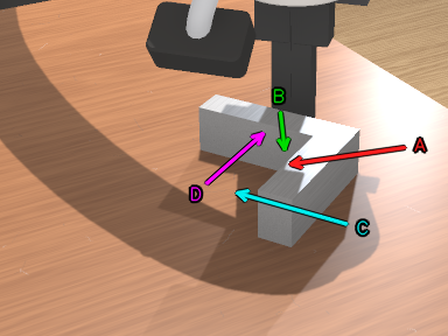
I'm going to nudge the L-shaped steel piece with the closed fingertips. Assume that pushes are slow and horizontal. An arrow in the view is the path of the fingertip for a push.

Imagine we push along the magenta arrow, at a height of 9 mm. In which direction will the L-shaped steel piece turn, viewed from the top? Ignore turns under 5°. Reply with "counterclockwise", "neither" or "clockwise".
clockwise
